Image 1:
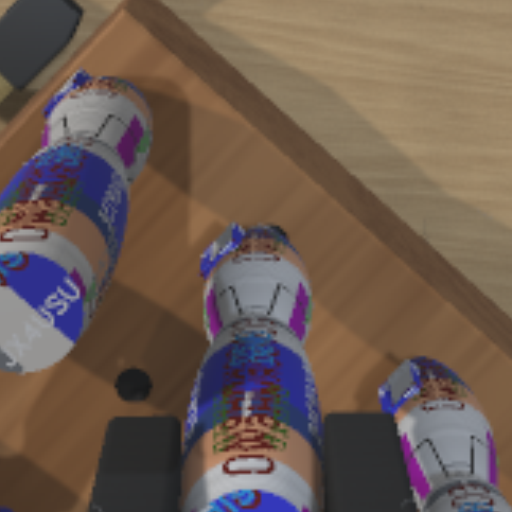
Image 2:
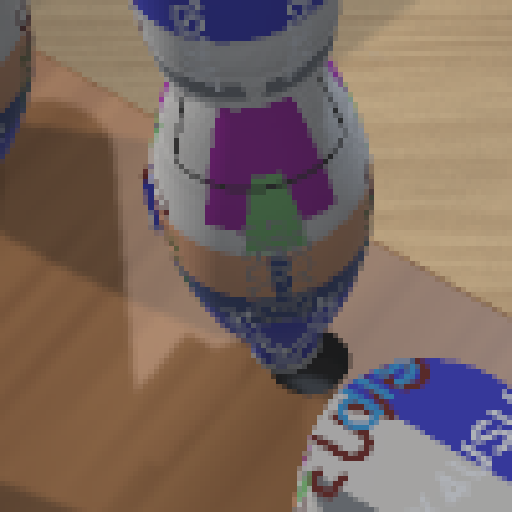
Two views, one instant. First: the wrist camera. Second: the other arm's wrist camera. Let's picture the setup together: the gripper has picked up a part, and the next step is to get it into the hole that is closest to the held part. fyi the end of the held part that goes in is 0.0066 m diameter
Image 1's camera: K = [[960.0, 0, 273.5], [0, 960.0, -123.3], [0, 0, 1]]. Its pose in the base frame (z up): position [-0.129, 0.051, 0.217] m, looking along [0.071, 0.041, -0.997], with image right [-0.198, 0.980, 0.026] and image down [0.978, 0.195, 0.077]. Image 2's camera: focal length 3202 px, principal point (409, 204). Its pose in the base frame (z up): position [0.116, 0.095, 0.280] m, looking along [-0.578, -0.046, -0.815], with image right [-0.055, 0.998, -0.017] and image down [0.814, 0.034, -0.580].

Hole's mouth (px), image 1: (270, 242)
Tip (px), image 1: (259, 240)
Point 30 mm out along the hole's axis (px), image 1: (274, 322)
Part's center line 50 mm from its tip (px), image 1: (255, 382)
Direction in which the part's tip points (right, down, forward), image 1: [0.00, -0.04, 1.00]
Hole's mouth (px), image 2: (310, 361)
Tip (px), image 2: (285, 344)
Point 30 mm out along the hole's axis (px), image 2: (295, 171)
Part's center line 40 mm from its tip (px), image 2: (247, 69)
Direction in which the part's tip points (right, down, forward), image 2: [0.05, 0.60, 0.80]
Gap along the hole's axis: 1.6 mm
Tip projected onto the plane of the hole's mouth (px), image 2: (286, 353)
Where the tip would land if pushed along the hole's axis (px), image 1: (259, 236)

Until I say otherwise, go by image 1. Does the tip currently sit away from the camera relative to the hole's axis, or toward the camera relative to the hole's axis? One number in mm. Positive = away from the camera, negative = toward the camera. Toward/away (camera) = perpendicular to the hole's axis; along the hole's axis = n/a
-1.3

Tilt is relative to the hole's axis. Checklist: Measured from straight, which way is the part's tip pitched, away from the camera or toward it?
The tip is pitched 2° away from the camera.

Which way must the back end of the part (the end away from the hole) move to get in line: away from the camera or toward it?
Away from the camera

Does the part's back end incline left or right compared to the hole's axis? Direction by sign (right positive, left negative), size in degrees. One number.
-1

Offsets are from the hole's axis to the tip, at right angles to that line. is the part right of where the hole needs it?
no

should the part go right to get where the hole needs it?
yes

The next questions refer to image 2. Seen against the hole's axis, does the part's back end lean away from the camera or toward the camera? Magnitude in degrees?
Away, 2 degrees

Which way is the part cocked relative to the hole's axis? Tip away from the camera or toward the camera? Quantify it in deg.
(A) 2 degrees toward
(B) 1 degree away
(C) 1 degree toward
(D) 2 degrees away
A
